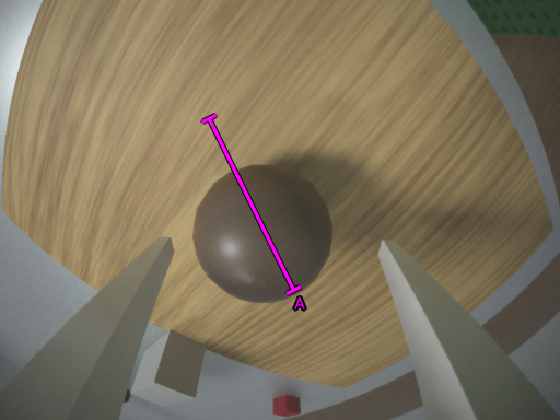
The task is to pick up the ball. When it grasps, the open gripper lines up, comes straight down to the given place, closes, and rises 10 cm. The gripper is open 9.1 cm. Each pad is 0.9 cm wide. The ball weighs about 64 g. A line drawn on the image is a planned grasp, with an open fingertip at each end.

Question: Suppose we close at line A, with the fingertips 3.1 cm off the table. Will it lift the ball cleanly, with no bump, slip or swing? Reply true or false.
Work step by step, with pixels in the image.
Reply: Open fingertips: (209, 118) and (293, 290)
Way in: clear.
The fingers overlap it by 2.8 cm from their tips.
Width at the pads: 5.7 cm
Once gripped, the pads press on it about 5° from head-on.
Weight: about 64 g
Center of mass: (262, 233), 0.1 cm horizontally from the middle of where it's gripped
The pads can hold that.
Answer: true
